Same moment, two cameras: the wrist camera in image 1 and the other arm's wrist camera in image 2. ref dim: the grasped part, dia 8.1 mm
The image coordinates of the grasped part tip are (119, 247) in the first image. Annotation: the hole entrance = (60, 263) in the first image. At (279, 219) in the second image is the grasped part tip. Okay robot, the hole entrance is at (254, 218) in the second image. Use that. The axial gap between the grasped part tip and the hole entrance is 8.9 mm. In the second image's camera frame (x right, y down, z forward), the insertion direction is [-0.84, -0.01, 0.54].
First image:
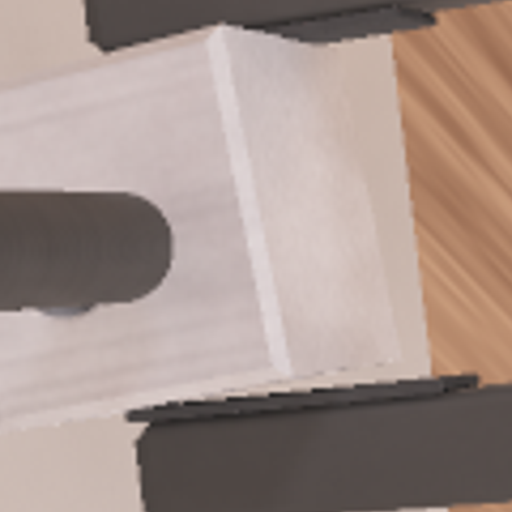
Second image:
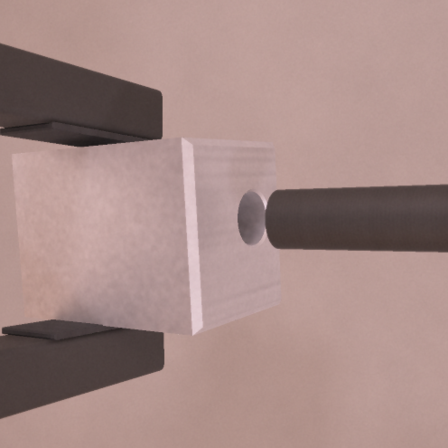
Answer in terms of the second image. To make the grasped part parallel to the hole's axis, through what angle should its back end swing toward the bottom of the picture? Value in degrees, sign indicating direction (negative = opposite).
0
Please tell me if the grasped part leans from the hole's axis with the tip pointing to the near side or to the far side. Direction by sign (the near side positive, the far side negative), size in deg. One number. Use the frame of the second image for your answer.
3
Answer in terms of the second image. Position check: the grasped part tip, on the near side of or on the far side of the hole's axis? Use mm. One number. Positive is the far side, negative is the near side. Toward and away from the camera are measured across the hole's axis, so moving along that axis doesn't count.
-7.5
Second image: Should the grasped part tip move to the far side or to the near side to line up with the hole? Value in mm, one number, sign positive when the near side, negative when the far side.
-7.5
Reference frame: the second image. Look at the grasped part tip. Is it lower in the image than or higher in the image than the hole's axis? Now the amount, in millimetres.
Lower, 0.2 mm
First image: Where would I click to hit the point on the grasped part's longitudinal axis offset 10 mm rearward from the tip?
(68, 248)
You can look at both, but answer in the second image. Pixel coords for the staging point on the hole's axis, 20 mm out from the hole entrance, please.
(377, 217)
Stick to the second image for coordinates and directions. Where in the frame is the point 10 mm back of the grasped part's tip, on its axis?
(348, 219)
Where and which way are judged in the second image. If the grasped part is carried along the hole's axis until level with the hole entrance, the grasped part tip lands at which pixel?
(226, 219)
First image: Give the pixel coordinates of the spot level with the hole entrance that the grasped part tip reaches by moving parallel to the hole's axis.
(155, 247)
